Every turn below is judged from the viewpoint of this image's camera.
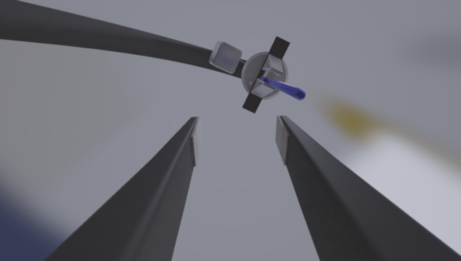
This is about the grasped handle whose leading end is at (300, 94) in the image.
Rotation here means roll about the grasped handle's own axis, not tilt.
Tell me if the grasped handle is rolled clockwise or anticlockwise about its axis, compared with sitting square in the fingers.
Clockwise
